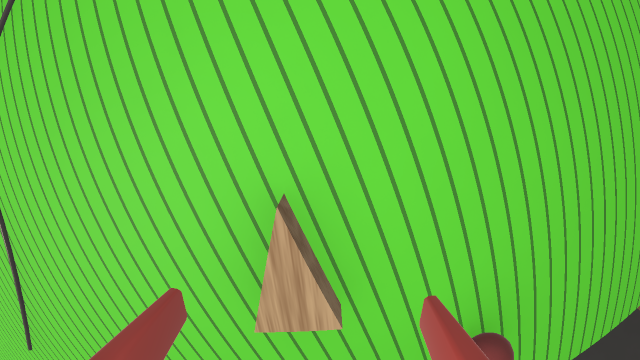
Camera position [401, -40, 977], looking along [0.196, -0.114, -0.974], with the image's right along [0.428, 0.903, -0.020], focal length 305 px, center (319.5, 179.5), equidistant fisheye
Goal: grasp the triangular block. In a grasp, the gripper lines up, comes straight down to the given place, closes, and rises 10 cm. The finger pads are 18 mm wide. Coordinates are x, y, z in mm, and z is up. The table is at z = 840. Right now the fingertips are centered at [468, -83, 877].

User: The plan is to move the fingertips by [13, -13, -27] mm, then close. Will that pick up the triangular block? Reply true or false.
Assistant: true

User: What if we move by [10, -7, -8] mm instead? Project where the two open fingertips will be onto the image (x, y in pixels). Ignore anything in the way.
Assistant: [192, 314] and [409, 321]

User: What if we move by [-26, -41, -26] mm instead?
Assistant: [126, 256] and [309, 270]

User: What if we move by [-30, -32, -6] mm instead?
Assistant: [111, 261] and [321, 279]

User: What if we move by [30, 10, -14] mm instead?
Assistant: [244, 328] and [447, 325]
